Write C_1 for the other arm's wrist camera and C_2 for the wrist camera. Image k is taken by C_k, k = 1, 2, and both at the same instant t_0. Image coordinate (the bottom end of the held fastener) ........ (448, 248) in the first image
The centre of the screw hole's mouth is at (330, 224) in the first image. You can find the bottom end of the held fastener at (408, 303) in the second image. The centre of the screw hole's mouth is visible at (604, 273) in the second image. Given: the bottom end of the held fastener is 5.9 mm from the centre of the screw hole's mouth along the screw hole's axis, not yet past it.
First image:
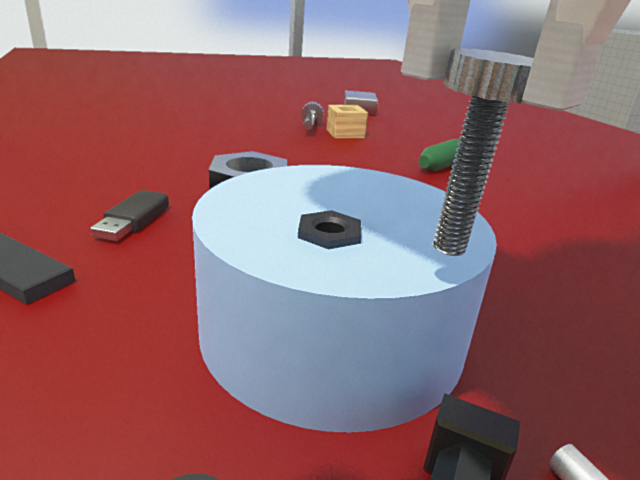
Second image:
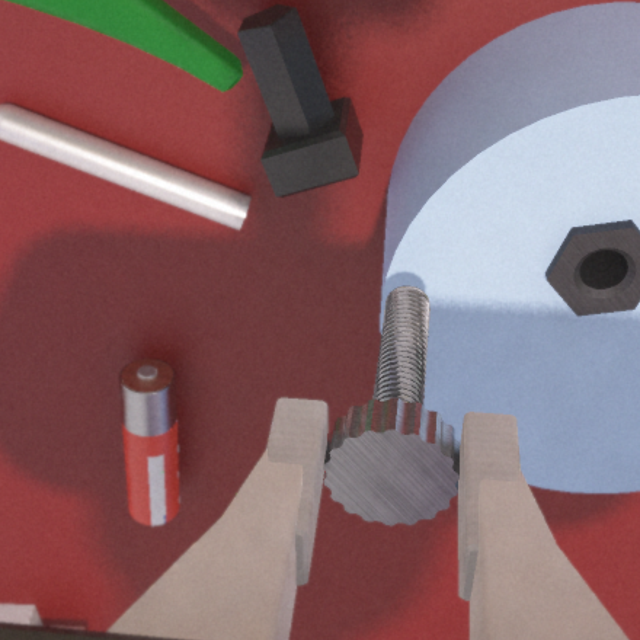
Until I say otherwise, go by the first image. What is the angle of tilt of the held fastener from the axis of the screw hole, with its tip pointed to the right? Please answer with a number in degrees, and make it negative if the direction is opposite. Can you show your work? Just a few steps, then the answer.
Tip at (448, 248)
30 mm back along its center line: (483, 121)
If it were straight, that would be at (477, 120)
The difference has a component of 5.7 px to the right
At about 5.03 px/mm, that's 5.7 / 5.03 = 1.1 mm
Its tail end leans asin(1.1 / 30) = 2° that way, so its tip points to the left
Answer: -2

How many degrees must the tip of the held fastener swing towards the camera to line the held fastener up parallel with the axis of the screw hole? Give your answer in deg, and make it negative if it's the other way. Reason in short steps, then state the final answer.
If it were straight, the held fastener would be seen about 64° from end-on
It's seen about 63° from end-on
Its tail end leans 64 - 63 = 1° nearer to the camera, so its tip points further from the camera
Answer: 1

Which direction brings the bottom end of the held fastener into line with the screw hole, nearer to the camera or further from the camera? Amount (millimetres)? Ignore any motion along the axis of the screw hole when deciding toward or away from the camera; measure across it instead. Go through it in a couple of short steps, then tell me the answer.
The first image: tip at (448, 248), screw hole at (330, 224)
The second image: tip at (408, 303), screw hole at (604, 273)
Let g be the gap along the axis, d the offset away from the first image's camera, and s the offset to the right in the first image
s ≈ 30.4 mm
In the first image it looks -2.9 mm out along the axis: 0.9 g + 0.43 d - 0.05 s = -2.9
In the second image it looks -4.0 mm out along the axis: 0.57 g + 0.8 d + 0.17 s = -4.0
Solving: g = 6.0 mm, d = -15.7 mm
Answer: 15.7 mm further

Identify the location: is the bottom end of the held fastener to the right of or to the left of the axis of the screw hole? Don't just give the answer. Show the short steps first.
Tip at (448, 248), screw hole at (330, 224)
Gap along the axis ≈ 5.9 mm
Pushed straight in, it lands at (443, 269)
Its miss has a component of 118.5 px to the right
Scale that way ≈ 3.9 px/mm
Offset = 118.5 / 3.9 = 30.4 mm
Answer: Right
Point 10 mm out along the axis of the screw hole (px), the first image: (333, 190)
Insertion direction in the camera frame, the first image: [-0.07, 0.88, 0.46]
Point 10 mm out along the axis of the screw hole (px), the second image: (613, 307)
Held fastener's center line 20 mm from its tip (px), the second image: (400, 376)
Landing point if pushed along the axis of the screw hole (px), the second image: (408, 284)
